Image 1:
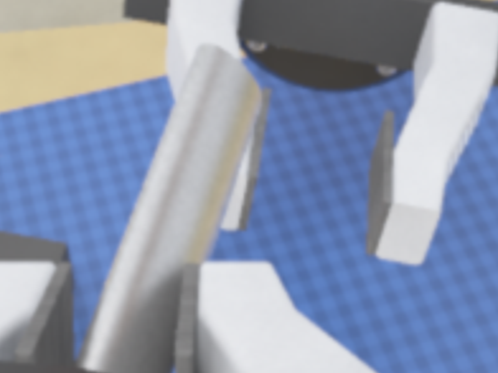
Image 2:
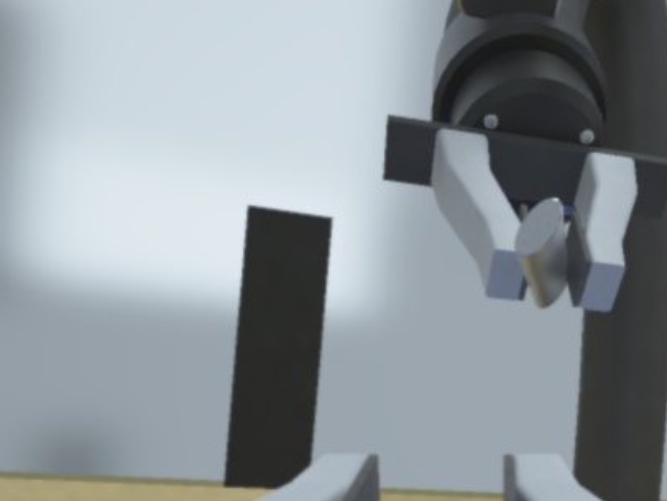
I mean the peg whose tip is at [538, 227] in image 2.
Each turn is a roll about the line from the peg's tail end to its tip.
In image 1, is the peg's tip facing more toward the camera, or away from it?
away
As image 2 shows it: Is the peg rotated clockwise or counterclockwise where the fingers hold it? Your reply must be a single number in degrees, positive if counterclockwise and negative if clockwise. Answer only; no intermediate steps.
-31
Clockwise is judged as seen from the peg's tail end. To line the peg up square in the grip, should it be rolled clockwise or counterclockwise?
clockwise
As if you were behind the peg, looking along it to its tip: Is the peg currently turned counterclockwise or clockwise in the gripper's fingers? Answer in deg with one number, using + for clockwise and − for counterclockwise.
-31
